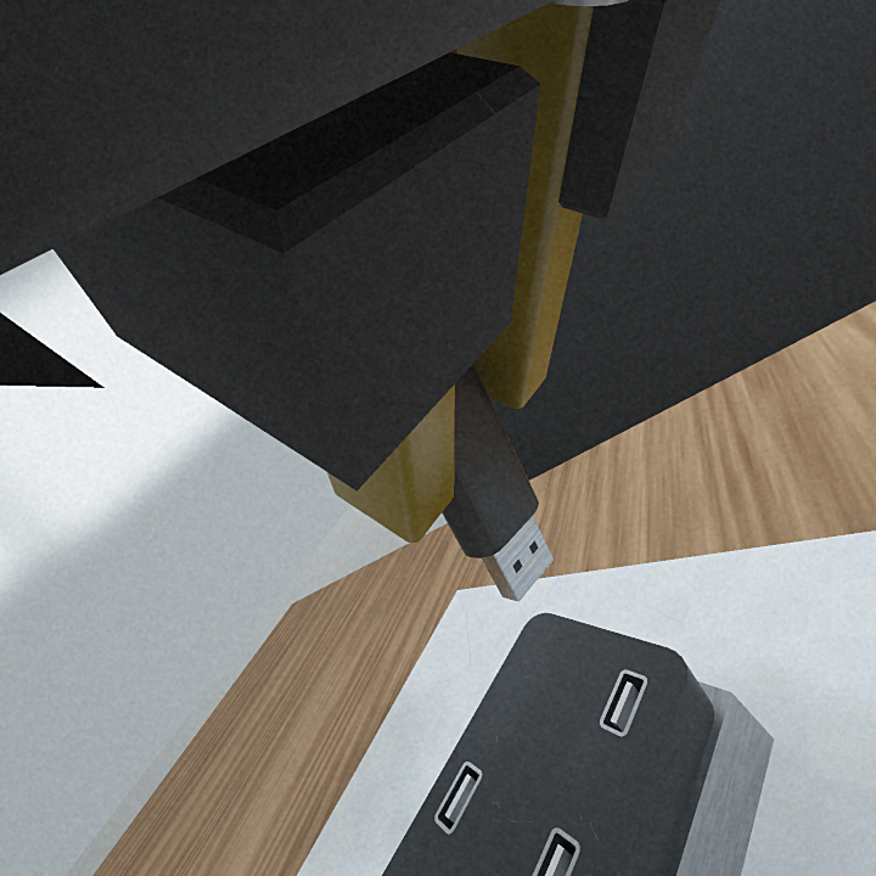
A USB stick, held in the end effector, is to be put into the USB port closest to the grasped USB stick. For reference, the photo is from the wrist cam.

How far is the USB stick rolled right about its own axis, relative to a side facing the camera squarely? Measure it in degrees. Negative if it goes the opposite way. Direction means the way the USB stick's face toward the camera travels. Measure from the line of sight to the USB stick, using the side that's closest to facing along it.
36
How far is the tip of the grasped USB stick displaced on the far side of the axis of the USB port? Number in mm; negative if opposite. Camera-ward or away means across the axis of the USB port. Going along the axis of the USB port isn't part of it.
0.0
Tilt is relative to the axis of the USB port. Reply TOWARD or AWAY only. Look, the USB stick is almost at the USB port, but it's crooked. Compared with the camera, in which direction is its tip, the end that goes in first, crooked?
TOWARD
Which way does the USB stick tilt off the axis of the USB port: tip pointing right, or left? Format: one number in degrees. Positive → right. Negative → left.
-9
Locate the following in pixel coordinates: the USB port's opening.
(623, 701)
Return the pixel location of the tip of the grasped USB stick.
(528, 578)
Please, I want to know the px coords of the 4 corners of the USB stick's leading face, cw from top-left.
(537, 556), (554, 559), (519, 603), (501, 598)
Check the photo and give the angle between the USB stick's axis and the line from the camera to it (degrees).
55
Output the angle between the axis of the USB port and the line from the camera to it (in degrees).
35
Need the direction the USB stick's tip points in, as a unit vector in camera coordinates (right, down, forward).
[0.45, 0.85, 0.27]
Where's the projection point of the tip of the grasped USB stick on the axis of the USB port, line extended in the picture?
(528, 578)
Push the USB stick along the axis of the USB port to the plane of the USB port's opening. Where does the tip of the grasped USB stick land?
(623, 701)
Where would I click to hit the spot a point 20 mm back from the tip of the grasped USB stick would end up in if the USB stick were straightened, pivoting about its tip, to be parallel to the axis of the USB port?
(472, 505)
